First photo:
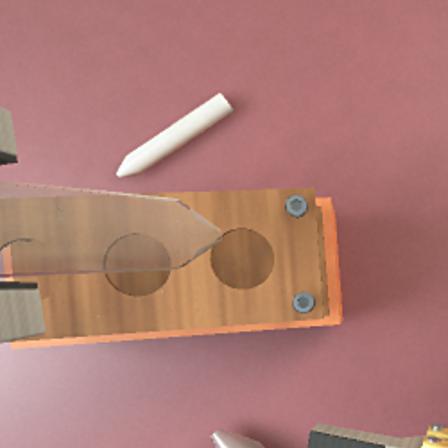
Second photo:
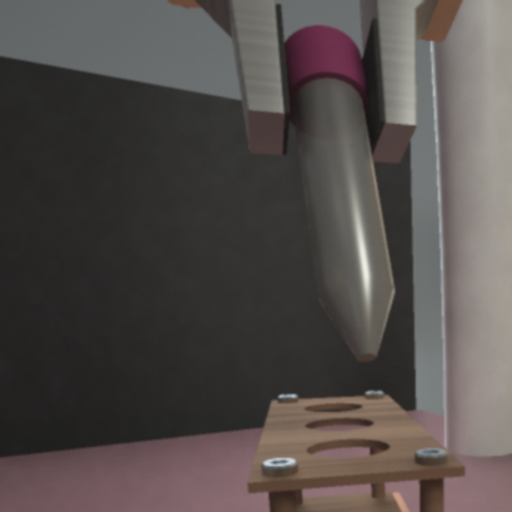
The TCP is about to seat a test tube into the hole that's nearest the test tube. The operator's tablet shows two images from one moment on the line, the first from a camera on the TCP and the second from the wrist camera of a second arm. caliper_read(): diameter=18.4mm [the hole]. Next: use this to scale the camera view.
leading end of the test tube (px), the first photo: [215, 235]
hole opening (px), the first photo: [242, 259]
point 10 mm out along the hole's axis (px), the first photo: [235, 256]
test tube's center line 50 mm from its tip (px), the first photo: [25, 229]
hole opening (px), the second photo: [348, 447]
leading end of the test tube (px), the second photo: [366, 357]
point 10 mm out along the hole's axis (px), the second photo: [346, 403]
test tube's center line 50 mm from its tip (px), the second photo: [337, 167]
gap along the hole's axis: 20 mm
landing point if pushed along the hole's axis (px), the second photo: [370, 443]
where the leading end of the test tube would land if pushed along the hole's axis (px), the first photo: [231, 242]

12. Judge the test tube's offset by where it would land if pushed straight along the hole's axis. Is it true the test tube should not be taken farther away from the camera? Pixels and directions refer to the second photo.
Yes

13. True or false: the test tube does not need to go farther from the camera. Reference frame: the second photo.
True

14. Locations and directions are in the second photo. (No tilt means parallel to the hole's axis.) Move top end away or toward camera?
toward

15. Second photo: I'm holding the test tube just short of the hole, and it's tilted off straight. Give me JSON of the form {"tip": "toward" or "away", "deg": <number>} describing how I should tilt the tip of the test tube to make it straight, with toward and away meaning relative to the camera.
{"tip": "away", "deg": 28}

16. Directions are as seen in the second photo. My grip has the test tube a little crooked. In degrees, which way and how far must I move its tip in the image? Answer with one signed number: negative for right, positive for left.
5°

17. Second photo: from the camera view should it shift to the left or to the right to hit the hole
to the left

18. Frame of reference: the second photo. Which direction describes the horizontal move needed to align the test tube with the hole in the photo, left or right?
Left

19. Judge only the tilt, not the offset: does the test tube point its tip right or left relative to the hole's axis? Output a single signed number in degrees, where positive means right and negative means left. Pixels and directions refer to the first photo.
+28

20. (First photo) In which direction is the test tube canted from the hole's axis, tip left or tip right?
right

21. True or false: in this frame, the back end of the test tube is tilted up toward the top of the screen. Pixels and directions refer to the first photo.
False

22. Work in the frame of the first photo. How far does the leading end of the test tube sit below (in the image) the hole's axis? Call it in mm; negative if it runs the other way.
-5

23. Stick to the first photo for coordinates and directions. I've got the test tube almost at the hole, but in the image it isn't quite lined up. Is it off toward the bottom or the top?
top
